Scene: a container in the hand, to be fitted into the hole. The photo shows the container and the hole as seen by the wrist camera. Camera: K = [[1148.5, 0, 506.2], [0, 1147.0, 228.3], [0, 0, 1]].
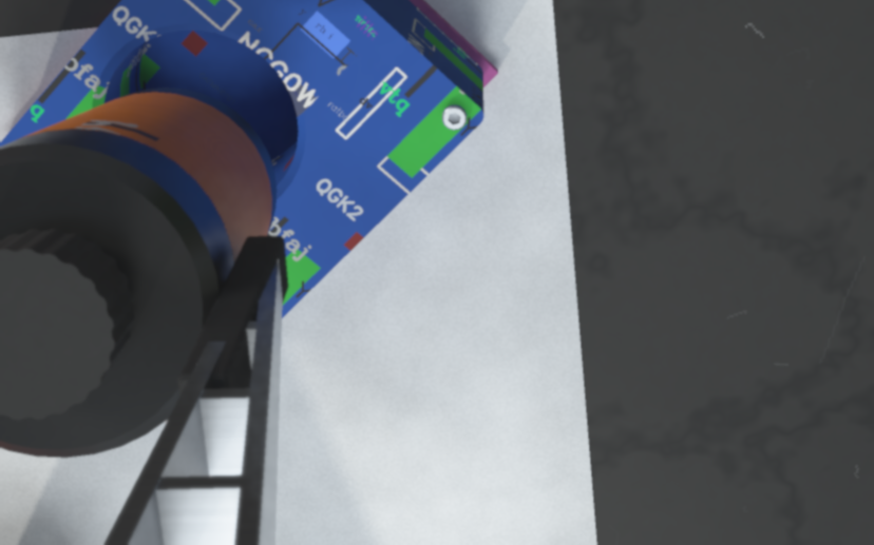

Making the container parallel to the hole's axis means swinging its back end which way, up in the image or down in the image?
down

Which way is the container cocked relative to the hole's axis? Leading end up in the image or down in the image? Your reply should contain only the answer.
down

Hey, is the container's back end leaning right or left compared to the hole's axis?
right

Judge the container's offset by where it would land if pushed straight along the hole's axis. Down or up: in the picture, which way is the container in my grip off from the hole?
down

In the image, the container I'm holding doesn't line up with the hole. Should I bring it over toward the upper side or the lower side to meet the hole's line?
upper
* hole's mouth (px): [199, 127]
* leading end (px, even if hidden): [173, 189]
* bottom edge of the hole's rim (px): [209, 216]
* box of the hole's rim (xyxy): [100, 33, 296, 215]
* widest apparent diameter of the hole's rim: 201 px
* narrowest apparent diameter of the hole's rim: 177 px
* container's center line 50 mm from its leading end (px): [121, 239]
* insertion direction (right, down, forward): [-0.02, -0.41, 0.91]
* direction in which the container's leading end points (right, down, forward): [-0.11, -0.20, 0.97]
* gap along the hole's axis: 24.9 mm
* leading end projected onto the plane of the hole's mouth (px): [199, 149]
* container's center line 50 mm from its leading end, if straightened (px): [102, 300]
